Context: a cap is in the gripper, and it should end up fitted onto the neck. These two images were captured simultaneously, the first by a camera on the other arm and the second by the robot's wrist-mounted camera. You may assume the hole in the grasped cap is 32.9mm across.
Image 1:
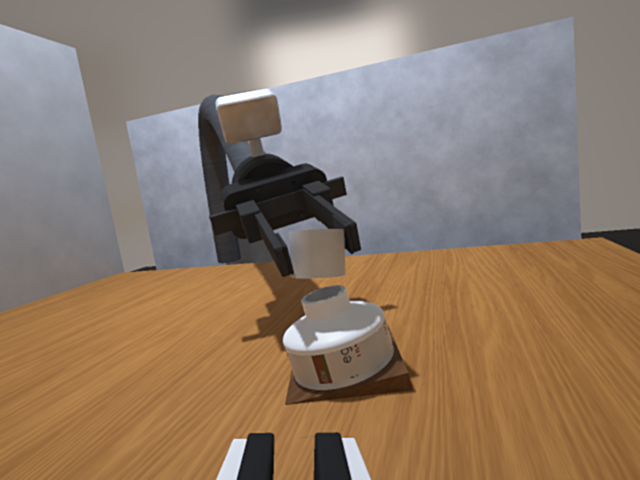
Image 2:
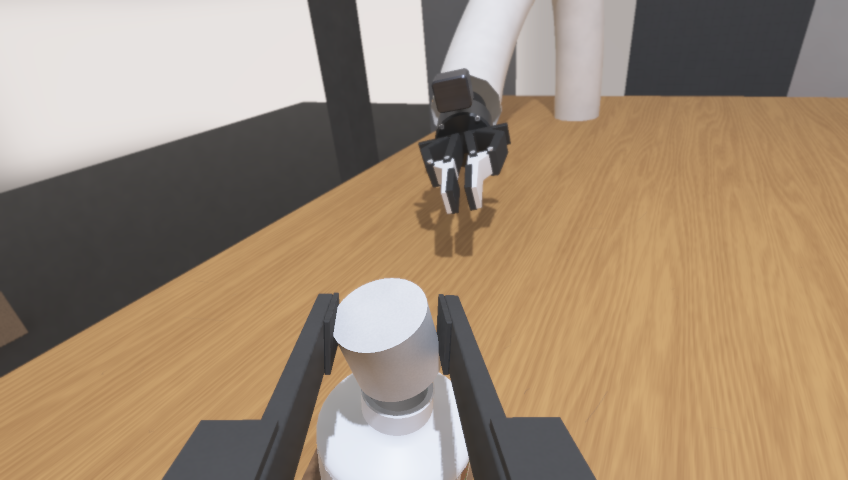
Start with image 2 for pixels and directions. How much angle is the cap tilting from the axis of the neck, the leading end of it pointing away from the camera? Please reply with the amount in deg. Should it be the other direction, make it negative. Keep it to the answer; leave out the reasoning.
7

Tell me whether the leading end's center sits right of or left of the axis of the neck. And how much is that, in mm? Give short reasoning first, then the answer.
Leading end at [398, 362], neck at [398, 385]
Gap along the axis ≈ 13.1 mm
Pushed straight on, it lands at [398, 383]
Its miss has a component of 0.2 px left
Scale that way ≈ 2.3 px/mm
Offset = 0.2 / 2.3 = 0.1 mm
So: 0.1 mm left

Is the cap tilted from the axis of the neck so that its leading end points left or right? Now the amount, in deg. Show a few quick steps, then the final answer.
Leading end at [398, 362]
30 mm back along its center line: [379, 313]
If it were straight, that would be at [401, 306]
The difference has a component of 21.1 px left
At about 2.62 px/mm, that's 21.1 / 2.62 = 8.1 mm
Its tail end leans asin(8.1 / 30) = 16° that way, so its leading end points right
So: 16 degrees right

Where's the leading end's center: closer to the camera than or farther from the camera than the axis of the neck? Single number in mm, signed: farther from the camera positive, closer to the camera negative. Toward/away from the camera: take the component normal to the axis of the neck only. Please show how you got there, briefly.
Image 2: leading end at [398, 362], neck at [398, 385]
Image 1: leading end at [318, 276], neck at [323, 293]
Let g be the gap along the axis, d the offset away from image 2's camera, and s the offset to the right in image 2
s ≈ -0.1 mm
In image 2 it looks 9.5 mm out along the axis: 0.66 g + 0.75 d = 9.5
In image 1 it looks 12.3 mm out along the axis: 0.96 g - 0.27 d - 0.04 s = 12.3
Solving: g = 13.1 mm, d = 1.1 mm
So: 1.1

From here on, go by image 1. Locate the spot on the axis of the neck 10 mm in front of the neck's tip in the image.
[319, 280]

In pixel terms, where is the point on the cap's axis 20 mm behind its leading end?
[317, 246]

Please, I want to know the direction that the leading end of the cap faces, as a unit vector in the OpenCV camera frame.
[0.04, 1.00, -0.02]

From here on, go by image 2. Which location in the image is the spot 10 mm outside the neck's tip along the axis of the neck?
[398, 369]

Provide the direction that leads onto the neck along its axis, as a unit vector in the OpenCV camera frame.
[-0.06, 0.86, 0.50]

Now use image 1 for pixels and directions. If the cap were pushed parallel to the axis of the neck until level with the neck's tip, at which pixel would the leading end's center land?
[323, 294]
